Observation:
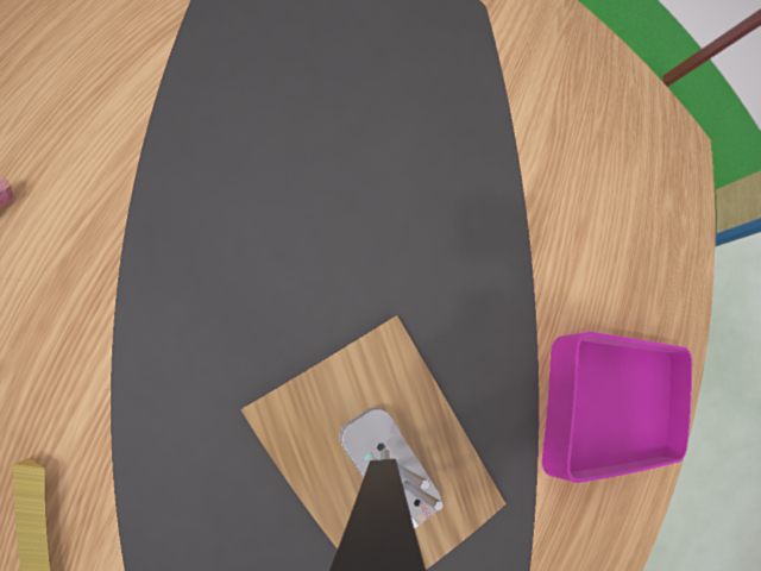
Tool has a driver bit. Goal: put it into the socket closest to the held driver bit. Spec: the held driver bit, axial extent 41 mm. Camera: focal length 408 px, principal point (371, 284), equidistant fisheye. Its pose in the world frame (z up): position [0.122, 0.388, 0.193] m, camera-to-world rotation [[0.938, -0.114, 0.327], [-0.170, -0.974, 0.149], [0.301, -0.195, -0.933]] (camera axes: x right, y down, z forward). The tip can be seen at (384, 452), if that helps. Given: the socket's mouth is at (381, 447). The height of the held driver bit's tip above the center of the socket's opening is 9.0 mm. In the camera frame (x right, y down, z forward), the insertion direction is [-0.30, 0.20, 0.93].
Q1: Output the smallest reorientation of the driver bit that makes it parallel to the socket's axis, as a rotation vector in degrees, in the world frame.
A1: [-9, 20, 0]
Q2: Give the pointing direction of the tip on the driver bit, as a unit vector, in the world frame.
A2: [0.35, 0.15, -0.93]
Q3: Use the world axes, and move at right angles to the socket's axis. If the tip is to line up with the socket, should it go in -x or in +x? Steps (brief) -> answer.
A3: Move right ≈ 1.4 mm, along [0.98, -0.18, 0.00]
Move down in the image ≈ -0.8 mm, along [-0.18, -0.98, 0.00]
x: 1.4 × 0.98 + -0.8 × -0.18 = 1.5 mm
=> +x
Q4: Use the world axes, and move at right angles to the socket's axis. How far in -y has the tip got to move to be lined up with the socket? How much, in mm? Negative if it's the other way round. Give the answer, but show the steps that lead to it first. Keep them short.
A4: Move right ≈ 1.4 mm, along [0.98, -0.18, 0.00]
Move down in the image ≈ -0.8 mm, along [-0.18, -0.98, 0.00]
y: 1.4 × -0.18 + -0.8 × -0.98 = 0.5 mm
=> -0.5
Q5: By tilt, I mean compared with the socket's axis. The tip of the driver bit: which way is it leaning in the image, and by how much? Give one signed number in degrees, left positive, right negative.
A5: -18°
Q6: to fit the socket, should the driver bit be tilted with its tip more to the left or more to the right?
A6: left
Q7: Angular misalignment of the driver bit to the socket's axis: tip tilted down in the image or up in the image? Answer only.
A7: Up
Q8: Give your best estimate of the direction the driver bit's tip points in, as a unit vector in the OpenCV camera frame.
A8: [0.02, 0.00, 1.00]
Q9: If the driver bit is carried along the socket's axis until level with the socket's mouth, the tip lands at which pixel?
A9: (378, 449)
